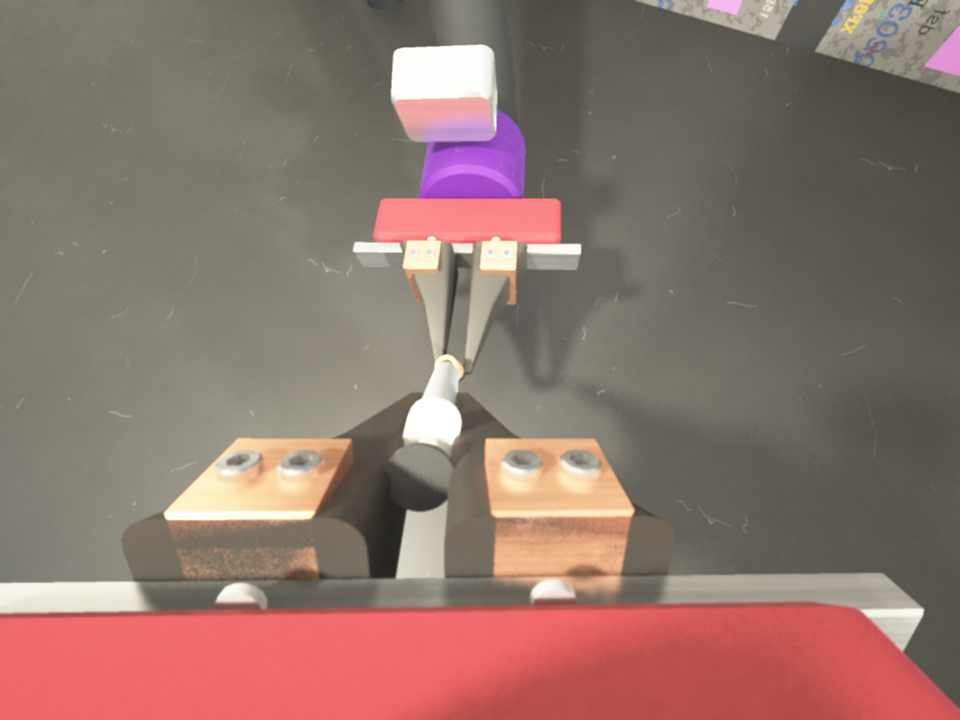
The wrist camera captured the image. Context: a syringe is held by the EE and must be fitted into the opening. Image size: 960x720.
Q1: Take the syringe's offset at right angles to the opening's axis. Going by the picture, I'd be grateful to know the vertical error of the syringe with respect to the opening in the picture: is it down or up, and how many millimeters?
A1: Down, 1.8 mm

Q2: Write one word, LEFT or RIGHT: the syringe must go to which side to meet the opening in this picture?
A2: LEFT

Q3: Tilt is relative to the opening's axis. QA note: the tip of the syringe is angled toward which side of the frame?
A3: Left

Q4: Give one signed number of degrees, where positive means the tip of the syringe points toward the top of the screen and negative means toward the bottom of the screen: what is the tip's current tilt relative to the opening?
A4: 17
